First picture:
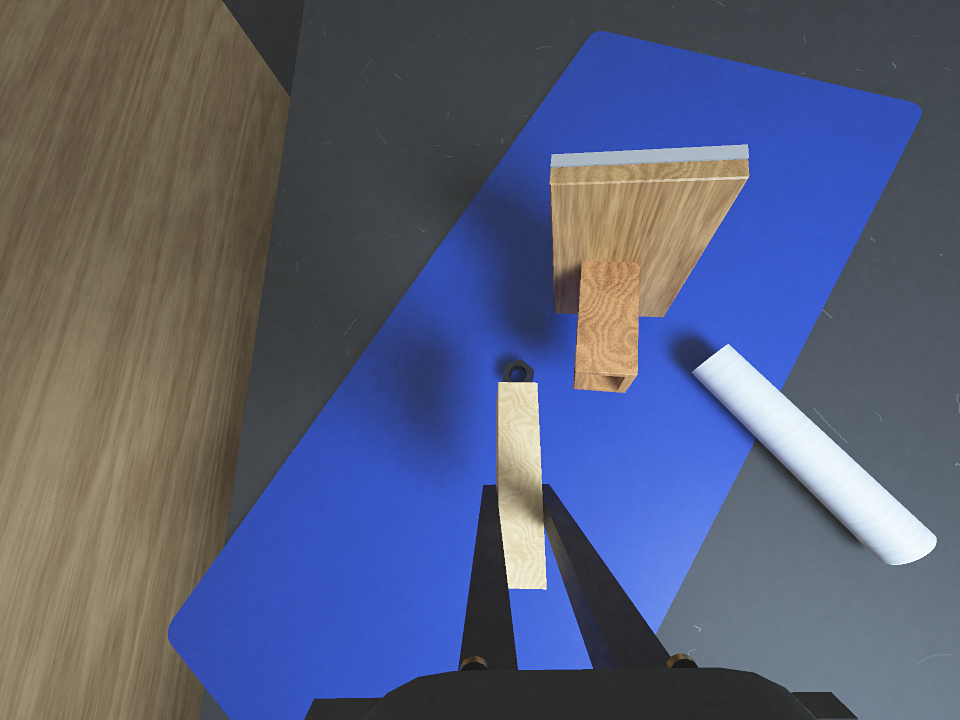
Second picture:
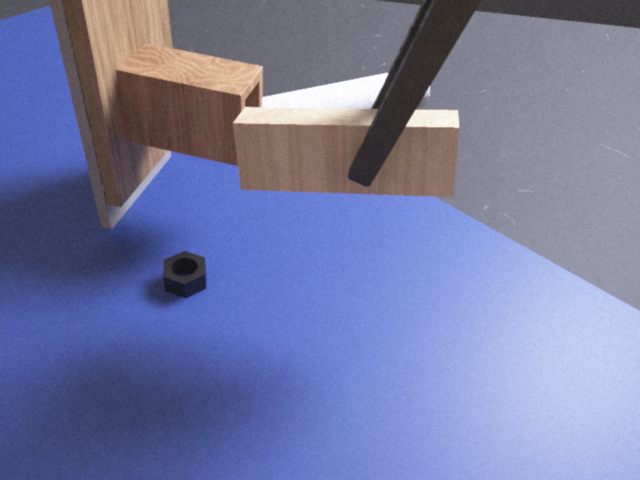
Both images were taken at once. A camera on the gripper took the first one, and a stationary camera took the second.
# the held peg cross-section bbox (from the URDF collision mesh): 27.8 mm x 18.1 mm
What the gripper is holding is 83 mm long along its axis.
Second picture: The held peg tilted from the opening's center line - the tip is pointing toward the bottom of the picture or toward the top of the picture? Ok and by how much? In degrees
10.5 deg down

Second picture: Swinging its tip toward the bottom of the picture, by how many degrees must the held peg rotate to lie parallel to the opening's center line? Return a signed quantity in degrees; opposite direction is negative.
-10.5

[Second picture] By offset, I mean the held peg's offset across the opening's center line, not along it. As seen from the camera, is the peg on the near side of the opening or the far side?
near

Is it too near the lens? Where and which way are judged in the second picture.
Yes

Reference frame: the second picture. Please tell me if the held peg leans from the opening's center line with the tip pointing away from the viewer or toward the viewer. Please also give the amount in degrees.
2.1 deg toward

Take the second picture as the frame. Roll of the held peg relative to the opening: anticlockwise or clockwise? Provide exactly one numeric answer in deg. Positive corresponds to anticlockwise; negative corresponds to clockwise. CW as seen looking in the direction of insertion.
-10.6
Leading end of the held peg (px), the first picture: (515, 392)
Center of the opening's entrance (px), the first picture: (601, 382)
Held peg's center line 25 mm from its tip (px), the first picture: (516, 442)
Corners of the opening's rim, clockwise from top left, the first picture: (584, 374), (625, 377), (617, 390), (581, 387)
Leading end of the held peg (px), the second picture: (242, 148)
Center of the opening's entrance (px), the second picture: (252, 117)
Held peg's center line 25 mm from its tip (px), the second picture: (304, 150)
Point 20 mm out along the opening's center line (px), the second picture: (294, 126)
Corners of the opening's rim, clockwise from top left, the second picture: (259, 80), (259, 133), (246, 153), (244, 99)
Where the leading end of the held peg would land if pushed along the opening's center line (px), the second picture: (215, 142)
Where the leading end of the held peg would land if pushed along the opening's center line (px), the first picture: (517, 370)

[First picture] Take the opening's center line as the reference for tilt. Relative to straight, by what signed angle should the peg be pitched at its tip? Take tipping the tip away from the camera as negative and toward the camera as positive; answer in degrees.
+7.6°

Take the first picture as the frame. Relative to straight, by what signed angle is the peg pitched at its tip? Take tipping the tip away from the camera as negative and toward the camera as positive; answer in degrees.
-7.6°
